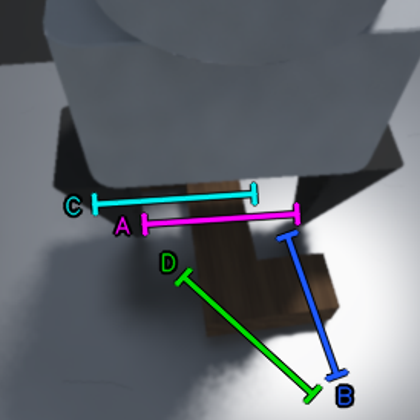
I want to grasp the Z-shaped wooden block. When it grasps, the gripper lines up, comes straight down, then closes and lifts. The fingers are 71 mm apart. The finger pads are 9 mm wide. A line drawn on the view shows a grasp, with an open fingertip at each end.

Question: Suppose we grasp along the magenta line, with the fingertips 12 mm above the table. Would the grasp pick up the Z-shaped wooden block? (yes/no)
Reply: yes
